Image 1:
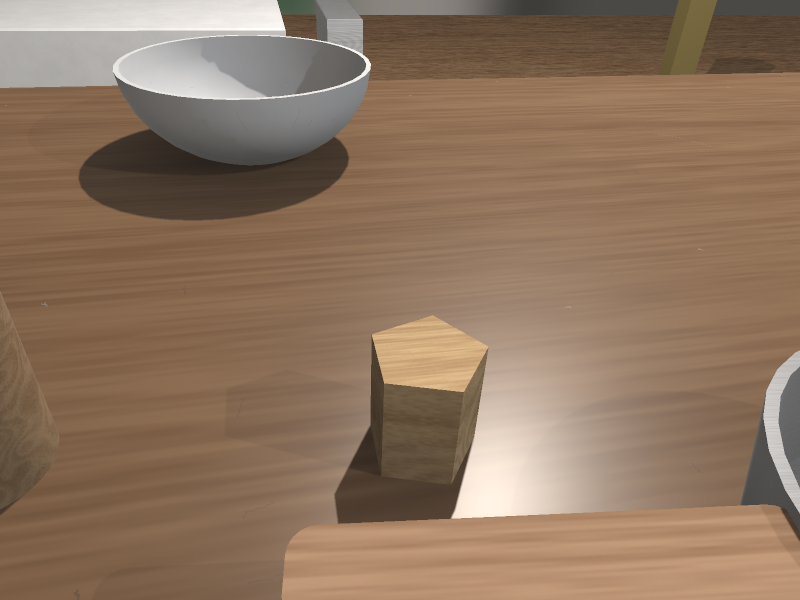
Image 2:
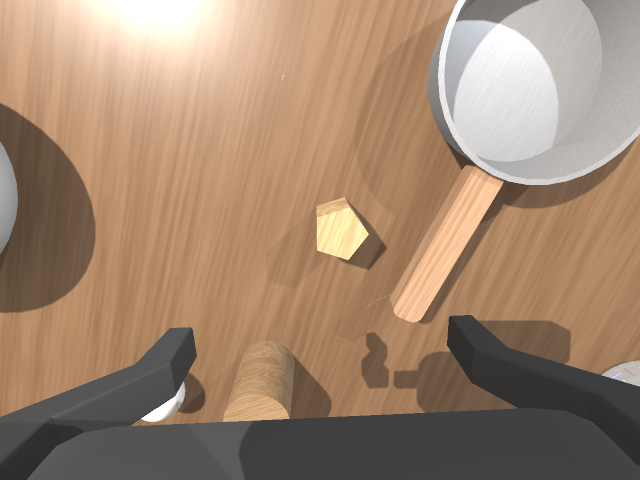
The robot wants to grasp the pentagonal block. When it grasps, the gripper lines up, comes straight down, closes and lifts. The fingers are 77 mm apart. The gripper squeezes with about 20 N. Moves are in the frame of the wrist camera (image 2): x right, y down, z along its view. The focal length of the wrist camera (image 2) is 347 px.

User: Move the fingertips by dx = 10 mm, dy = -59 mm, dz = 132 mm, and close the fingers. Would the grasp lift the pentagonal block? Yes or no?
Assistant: No

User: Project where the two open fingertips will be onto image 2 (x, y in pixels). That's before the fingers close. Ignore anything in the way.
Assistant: [279, 198] and [391, 194]

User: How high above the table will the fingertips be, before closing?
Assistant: 21 mm

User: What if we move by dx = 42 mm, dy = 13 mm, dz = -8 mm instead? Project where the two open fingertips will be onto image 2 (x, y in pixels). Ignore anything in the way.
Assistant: [335, 398] and [609, 386]

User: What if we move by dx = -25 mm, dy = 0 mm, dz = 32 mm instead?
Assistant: [162, 318] and [356, 310]
